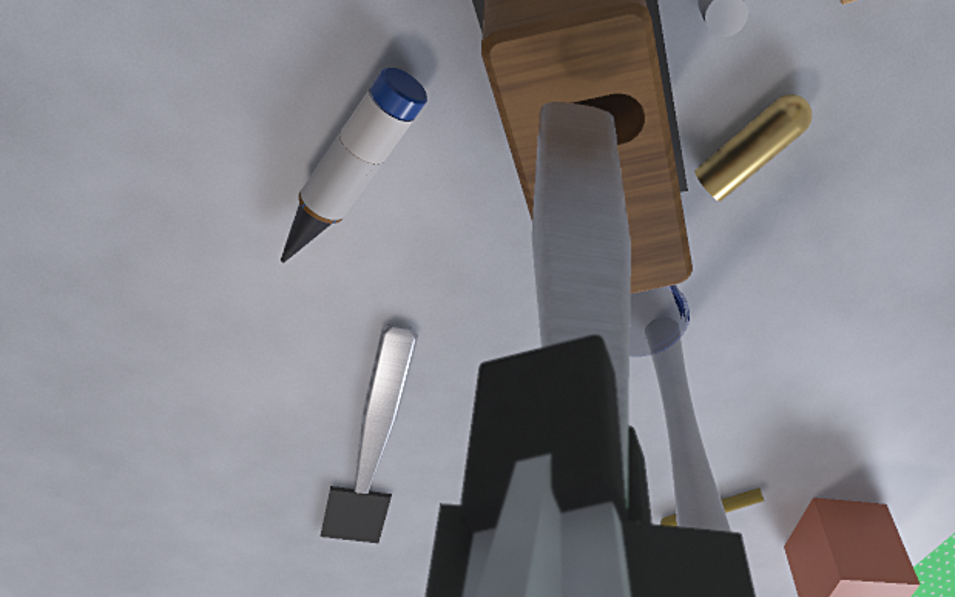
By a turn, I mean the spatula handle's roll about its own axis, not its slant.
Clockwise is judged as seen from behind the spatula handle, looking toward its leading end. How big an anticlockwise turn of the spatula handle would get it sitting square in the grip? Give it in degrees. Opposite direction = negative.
+26

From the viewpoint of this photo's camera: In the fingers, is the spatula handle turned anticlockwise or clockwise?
Clockwise

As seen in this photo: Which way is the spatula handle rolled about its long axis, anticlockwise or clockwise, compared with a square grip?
Clockwise
